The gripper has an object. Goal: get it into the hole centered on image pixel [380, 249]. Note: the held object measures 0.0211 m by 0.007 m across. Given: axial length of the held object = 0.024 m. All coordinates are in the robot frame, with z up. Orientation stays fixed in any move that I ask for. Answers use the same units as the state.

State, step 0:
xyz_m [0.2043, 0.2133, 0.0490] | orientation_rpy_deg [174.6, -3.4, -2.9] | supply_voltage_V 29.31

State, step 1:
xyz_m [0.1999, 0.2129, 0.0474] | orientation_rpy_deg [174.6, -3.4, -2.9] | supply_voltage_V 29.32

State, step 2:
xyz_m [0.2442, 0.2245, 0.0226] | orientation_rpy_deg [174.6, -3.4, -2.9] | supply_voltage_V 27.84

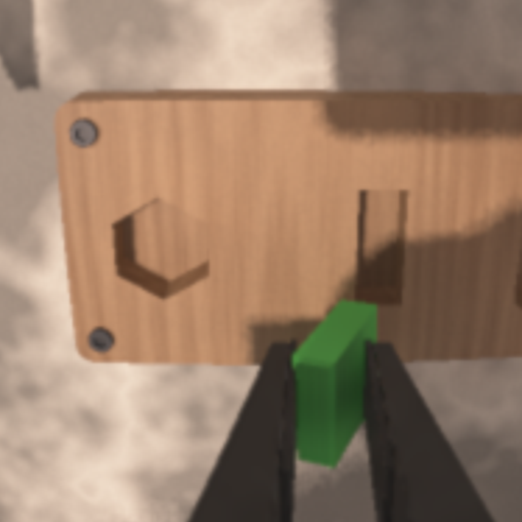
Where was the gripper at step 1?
[0.1999, 0.2129, 0.0474]
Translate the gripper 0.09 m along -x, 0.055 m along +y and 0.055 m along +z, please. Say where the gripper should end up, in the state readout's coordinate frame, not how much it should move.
[0.1542, 0.2795, 0.0776]
